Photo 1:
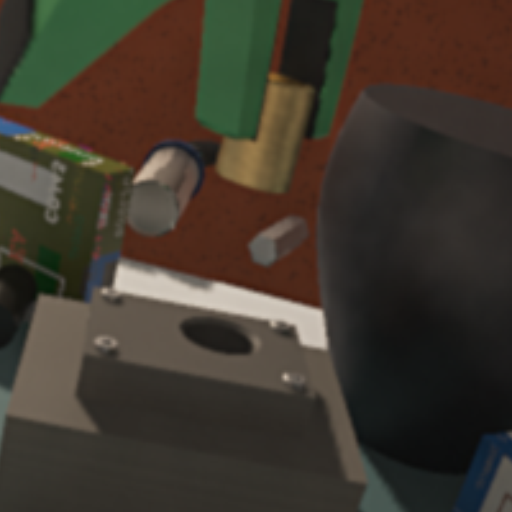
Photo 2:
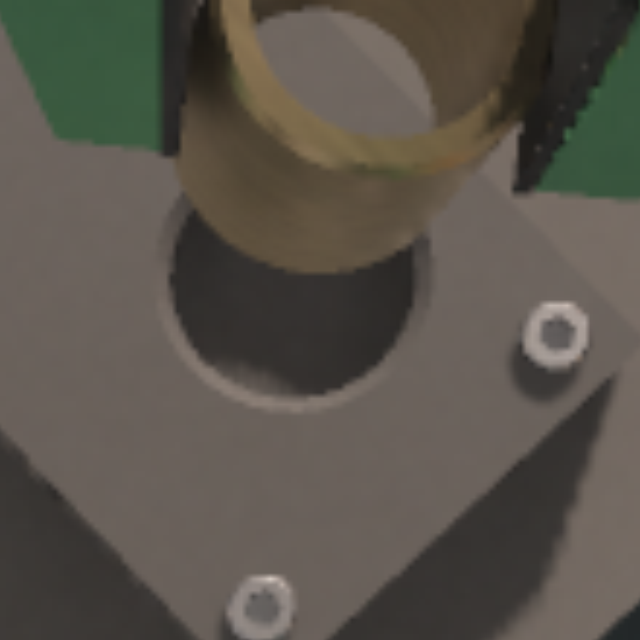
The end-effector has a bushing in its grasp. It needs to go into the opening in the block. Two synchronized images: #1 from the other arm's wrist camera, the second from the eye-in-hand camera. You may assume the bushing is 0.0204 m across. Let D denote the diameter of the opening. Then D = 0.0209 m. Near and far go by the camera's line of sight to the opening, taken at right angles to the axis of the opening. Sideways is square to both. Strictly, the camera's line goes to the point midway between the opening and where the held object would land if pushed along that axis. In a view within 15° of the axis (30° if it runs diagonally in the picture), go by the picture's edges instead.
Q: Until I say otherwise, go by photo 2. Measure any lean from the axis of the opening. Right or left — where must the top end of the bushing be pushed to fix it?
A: It must be pushed to the left.
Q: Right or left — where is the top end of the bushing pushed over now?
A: It is pushed over to the right.
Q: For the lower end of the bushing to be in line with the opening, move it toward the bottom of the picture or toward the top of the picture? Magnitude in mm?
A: Down, 0.5 mm
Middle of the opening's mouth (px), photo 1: (220, 335)
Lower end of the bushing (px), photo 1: (252, 179)
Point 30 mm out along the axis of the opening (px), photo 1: (244, 233)
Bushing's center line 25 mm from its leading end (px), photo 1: (276, 86)
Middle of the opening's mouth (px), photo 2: (293, 274)
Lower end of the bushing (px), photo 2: (317, 124)
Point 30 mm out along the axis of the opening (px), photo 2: (315, 185)
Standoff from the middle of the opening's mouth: 44.8 mm
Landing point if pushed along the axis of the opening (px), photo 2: (284, 268)
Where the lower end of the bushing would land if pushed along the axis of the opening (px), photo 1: (217, 334)
